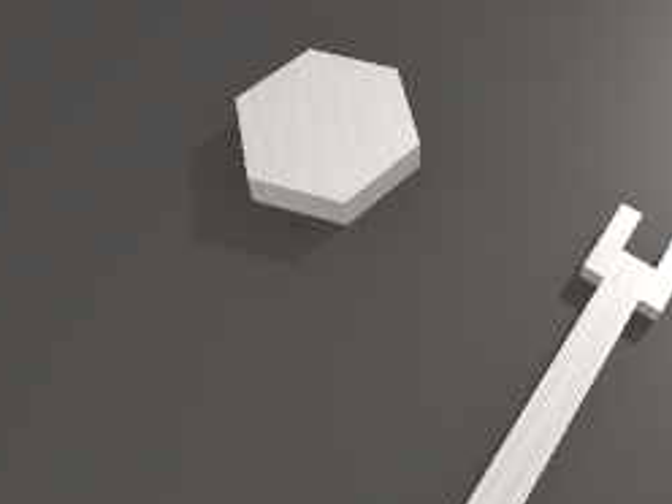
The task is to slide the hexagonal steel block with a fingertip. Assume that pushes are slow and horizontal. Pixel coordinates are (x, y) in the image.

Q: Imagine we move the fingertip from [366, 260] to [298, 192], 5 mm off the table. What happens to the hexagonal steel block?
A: It slides, and turns clockwise by about 20° (seen from above).
